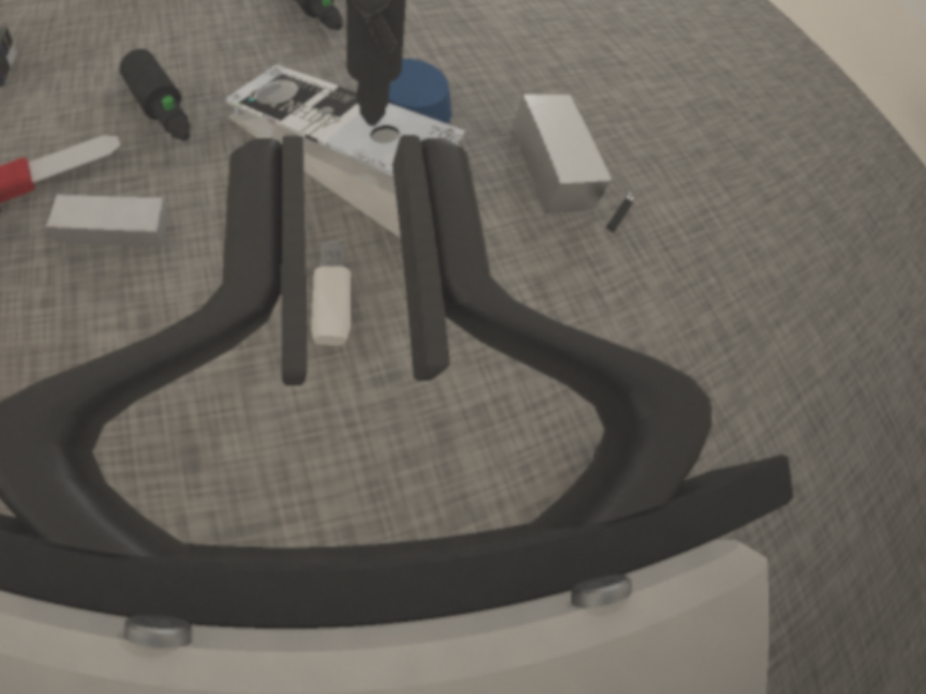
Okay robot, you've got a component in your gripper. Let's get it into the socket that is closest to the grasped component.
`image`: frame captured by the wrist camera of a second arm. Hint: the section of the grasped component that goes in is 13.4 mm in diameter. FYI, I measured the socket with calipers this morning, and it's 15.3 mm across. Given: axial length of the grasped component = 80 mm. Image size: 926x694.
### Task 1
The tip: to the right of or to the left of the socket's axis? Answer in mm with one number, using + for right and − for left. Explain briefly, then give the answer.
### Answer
Tip at (372, 122), socket at (384, 134)
Gap along the axis ≈ 7.8 mm
Pushed straight in, it lands at (373, 134)
Its miss has a component of 11.3 px left
Scale that way ≈ 1.95 px/mm
Offset = 11.3 / 1.95 = 5.8 mm
Answer: -5.8

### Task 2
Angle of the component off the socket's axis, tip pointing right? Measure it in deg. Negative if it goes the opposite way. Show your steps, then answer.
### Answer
Tip at (372, 122)
30 mm back along its center line: (373, 75)
If it were straight, that would be at (366, 71)
The difference has a component of 7.4 px right
At about 2.12 px/mm, that's 7.4 / 2.12 = 3.5 mm
Its rear end leans asin(3.5 / 30) = 7° that way, so its tip points left
Answer: -7

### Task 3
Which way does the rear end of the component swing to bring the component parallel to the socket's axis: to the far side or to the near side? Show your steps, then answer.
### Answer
If it were straight, the component would be seen about 54° from end-on
It's seen about 47° from end-on
Its rear end leans 54 - 47 = 7° to the near side, so its tip points to the far side
Answer: far side

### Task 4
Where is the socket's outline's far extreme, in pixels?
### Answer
(383, 125)

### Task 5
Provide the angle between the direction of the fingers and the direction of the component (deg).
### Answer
25

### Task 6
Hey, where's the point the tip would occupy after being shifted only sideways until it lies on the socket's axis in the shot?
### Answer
(383, 121)

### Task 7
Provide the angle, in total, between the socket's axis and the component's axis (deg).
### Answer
9
